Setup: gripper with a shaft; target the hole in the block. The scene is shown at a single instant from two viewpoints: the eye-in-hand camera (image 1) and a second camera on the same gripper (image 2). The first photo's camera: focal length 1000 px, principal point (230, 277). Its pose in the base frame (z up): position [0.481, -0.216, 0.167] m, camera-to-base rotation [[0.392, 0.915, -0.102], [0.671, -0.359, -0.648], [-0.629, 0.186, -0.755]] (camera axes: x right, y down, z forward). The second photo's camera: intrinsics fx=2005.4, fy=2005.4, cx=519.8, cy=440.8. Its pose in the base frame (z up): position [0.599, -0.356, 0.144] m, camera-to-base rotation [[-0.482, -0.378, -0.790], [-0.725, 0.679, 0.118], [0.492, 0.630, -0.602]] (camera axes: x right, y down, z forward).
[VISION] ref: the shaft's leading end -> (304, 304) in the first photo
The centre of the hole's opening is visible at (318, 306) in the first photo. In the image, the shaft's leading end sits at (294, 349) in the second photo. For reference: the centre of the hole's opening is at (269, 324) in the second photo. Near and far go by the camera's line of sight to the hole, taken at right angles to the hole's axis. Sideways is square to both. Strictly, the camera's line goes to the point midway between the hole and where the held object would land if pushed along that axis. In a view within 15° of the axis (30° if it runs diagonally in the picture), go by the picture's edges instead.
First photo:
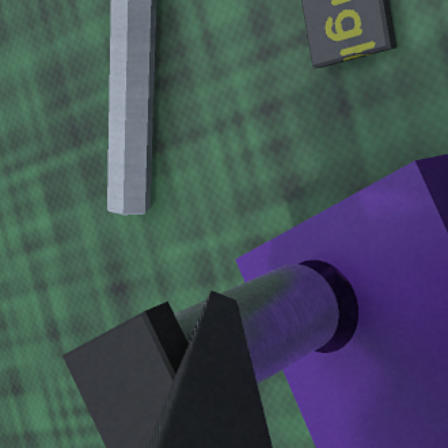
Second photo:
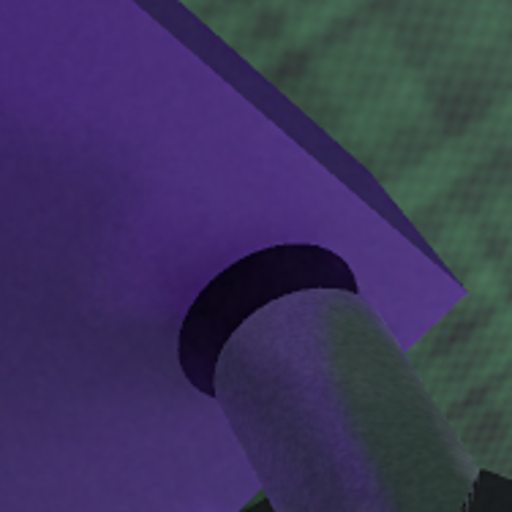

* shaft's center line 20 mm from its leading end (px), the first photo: (243, 336)
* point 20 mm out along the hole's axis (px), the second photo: (371, 469)
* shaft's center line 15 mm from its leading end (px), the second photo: (357, 458)
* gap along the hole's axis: 3 mm
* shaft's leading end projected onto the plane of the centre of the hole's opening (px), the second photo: (279, 328)
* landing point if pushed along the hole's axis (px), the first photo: (314, 301)
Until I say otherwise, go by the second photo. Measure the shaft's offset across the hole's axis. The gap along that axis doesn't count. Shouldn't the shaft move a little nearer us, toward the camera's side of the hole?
Yes
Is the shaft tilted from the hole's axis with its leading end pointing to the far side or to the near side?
far side
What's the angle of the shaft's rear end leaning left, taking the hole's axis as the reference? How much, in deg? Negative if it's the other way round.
+4
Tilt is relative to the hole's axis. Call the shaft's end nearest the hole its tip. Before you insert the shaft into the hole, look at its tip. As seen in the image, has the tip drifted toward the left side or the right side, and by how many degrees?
The right side, 4 degrees
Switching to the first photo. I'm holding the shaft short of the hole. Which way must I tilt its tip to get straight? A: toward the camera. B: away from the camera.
A
